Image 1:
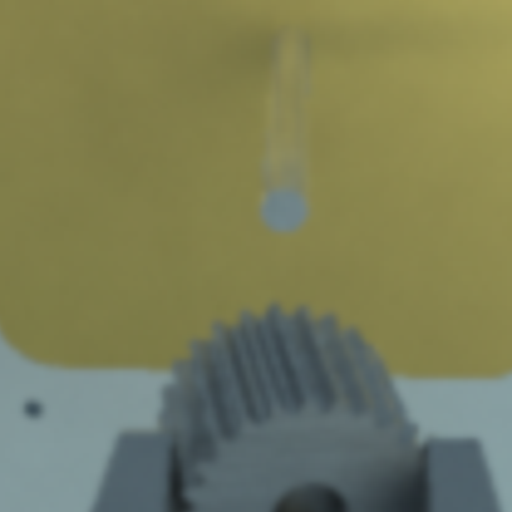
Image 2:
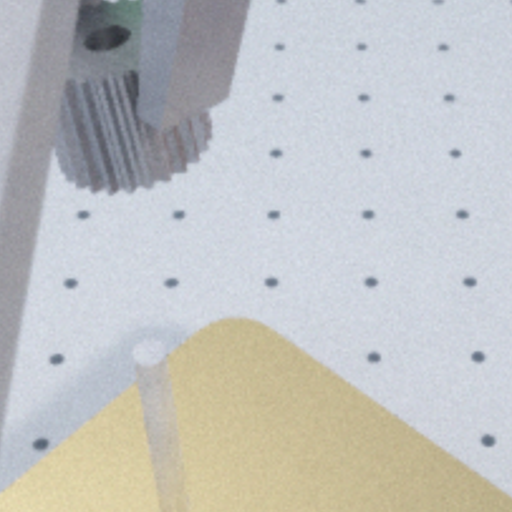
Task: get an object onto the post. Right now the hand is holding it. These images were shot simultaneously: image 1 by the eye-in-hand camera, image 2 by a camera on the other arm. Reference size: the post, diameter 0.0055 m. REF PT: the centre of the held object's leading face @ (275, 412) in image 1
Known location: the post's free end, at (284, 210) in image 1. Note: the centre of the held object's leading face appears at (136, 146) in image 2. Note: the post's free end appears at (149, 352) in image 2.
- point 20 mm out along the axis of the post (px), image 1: (280, 278)
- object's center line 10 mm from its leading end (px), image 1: (292, 462)
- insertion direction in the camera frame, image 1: [0.00, -0.56, 0.83]
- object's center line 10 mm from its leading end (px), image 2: (121, 92)
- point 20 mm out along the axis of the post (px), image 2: (135, 269)
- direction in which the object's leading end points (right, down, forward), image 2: [0.15, 0.87, 0.47]
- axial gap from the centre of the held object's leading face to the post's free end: 44 mm
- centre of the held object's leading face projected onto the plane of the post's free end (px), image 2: (166, 338)
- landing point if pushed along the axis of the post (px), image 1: (283, 241)
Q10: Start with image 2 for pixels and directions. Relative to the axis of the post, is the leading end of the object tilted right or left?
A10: right
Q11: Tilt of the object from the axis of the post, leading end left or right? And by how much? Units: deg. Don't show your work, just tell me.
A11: 5° right
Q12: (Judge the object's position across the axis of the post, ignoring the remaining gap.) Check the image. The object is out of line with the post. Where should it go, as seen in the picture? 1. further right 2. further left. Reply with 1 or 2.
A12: 2
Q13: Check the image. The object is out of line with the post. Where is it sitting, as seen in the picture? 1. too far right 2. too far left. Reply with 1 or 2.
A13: 1
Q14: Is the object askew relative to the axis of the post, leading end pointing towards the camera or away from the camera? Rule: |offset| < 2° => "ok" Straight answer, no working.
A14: towards
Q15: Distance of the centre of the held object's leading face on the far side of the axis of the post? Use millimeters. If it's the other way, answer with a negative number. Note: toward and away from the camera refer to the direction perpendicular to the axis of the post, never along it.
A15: 2
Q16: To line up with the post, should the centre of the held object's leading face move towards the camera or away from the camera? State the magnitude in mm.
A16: 2 mm towards
